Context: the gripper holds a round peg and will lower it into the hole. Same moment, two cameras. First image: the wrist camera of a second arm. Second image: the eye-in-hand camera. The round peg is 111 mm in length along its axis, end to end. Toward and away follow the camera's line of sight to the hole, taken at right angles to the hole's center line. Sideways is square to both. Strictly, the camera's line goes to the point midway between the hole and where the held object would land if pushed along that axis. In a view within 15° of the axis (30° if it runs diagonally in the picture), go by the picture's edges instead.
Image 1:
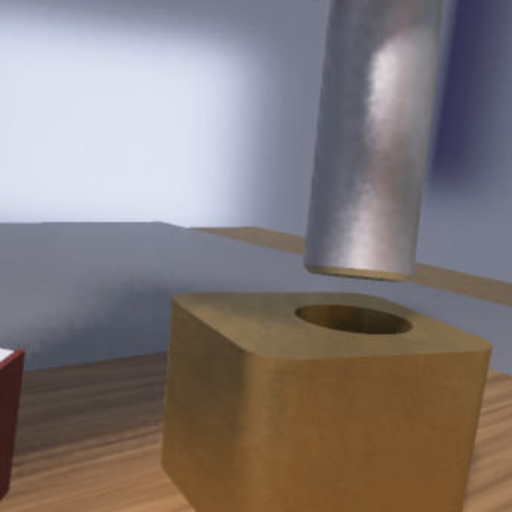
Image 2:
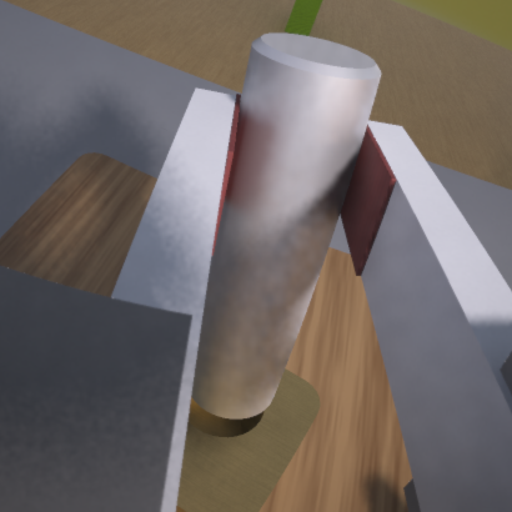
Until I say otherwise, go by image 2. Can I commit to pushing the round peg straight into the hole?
Not yet. Tilt the round peg's back end 9.9° right and 5.7° towards the camera, pivoting on its leading end. Then slide it straight in.
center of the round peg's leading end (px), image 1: (357, 277)
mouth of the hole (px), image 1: (353, 318)
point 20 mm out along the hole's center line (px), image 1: (363, 242)
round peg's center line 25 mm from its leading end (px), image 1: (367, 178)
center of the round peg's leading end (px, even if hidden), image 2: (230, 386)
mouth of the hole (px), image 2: (221, 396)
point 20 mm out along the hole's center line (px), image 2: (237, 371)
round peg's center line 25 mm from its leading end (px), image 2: (244, 337)
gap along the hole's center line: 11.1 mm
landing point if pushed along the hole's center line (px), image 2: (221, 399)
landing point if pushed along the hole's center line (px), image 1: (351, 319)

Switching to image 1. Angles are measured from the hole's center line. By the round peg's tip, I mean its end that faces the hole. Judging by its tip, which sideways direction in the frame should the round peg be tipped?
Left
